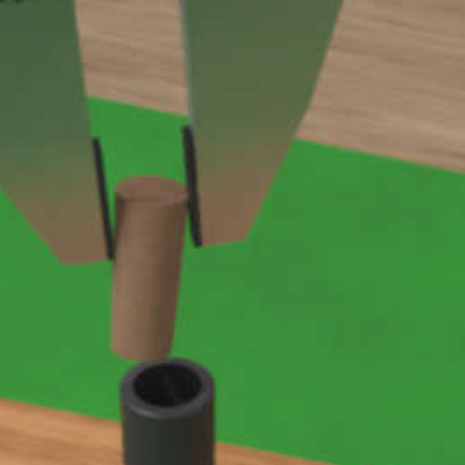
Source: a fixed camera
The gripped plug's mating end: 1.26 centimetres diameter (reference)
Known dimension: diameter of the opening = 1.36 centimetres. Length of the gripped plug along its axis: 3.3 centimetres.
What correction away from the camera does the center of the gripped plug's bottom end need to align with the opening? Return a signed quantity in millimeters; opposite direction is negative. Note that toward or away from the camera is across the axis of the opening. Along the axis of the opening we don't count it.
1
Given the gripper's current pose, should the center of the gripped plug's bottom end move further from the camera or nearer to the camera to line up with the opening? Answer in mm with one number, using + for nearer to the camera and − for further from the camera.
-1
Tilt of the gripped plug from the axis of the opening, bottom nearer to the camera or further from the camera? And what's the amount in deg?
9° nearer
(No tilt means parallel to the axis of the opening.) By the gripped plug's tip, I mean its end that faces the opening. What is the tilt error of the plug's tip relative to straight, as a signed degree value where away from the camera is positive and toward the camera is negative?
-9°
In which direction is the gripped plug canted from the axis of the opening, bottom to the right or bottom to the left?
Left
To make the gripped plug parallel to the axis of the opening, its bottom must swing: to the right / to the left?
Right
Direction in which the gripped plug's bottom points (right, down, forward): [-0.14, 0.86, 0.50]
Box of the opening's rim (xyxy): [132, 363, 202, 407]
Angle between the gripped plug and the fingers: 16°
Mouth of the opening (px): (167, 385)
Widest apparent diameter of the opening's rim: 70 px
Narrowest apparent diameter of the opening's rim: 44 px
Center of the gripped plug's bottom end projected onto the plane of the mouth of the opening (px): (143, 387)
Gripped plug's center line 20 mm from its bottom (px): (148, 252)
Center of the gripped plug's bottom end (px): (141, 346)
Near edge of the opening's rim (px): (168, 407)
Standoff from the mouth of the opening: 10 mm
